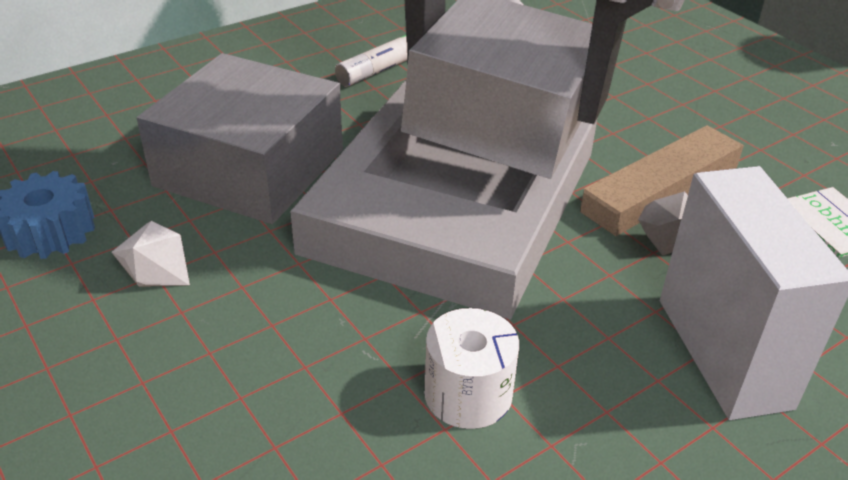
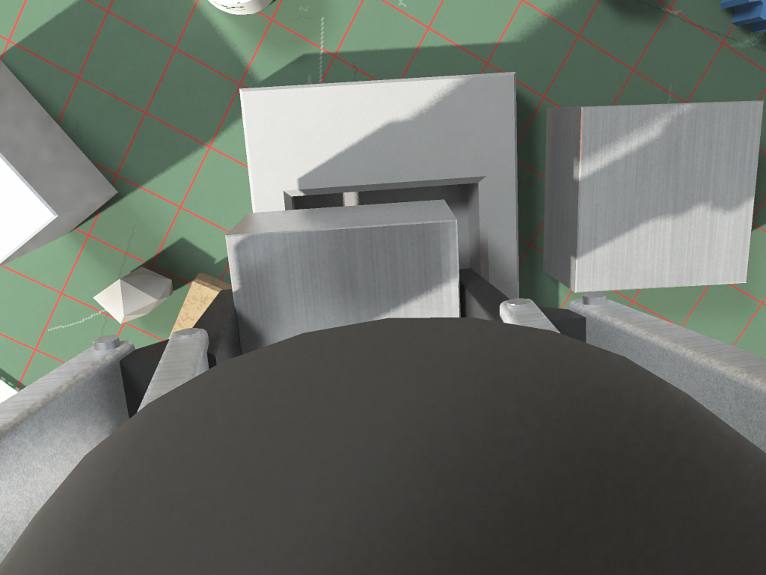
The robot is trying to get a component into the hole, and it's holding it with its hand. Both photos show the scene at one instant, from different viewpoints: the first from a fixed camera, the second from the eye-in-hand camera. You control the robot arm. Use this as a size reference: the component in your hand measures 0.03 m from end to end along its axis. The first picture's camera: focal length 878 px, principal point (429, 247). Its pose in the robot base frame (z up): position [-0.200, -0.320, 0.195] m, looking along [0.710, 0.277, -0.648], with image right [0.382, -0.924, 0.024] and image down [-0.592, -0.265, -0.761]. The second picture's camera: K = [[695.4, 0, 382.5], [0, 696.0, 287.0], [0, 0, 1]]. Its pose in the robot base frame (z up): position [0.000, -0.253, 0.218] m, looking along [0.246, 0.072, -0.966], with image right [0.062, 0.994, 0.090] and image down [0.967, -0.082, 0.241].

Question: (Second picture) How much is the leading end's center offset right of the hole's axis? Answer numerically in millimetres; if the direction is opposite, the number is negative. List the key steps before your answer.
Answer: Leading end at (353, 299), hole at (391, 282)
Gap along the axis ≈ 14.6 mm
Pushed straight in, it lands at (351, 286)
Its miss has a component of 40.7 px left
Scale that way ≈ 3.38 px/mm
Offset = 40.7 / 3.38 = 12.0 mm
Answer: -12.0
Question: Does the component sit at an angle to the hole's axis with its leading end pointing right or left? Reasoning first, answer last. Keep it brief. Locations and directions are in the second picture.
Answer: Leading end at (353, 299)
20 mm back along its center line: (351, 323)
If it were straight, that would be at (357, 320)
The difference has a component of 6.3 px left
At about 4.06 px/mm, that's 6.3 / 4.06 = 1.6 mm
Its tail end leans asin(1.6 / 20) = 5° that way, so its leading end points right
Answer: right
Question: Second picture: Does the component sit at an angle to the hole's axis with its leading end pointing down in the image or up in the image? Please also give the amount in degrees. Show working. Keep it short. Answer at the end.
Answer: Leading end at (353, 299)
20 mm back along its center line: (351, 323)
If it were straight, that would be at (357, 320)
The difference has a component of 2.5 px down in the image
At about 3.89 px/mm, that's 2.5 / 3.89 = 0.6 mm
Its tail end leans asin(0.6 / 20) = 2° that way, so its leading end points up in the image
Answer: 2° up
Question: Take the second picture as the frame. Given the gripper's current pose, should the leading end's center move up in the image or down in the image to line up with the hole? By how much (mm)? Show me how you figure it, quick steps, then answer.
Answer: Leading end at (353, 299), hole at (391, 282)
Gap along the axis ≈ 14.6 mm
Pushed straight in, it lands at (351, 286)
Its miss has a component of 3.6 px down in the image
Scale that way ≈ 3.3 px/mm
Offset = 3.6 / 3.3 = 1.1 mm
Answer: 1.1 mm up
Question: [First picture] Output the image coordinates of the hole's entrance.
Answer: (464, 146)
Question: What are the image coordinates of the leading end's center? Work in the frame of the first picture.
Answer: (499, 118)
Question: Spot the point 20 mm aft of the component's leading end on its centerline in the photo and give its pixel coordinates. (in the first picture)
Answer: (509, 66)
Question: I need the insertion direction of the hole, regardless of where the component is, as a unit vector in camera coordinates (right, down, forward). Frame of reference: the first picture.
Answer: [-0.02, 0.76, 0.65]
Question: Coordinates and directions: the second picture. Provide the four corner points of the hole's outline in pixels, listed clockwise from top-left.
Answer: (290, 197), (479, 183), (484, 360), (308, 377)
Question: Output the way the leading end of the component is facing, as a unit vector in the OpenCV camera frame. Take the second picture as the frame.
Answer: [-0.01, -0.27, 0.96]
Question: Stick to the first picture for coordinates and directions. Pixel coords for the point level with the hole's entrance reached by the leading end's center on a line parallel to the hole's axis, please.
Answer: (496, 153)
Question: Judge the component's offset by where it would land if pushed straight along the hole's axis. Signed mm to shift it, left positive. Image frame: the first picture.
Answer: 11.6 mm
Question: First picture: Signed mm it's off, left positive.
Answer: -11.6 mm
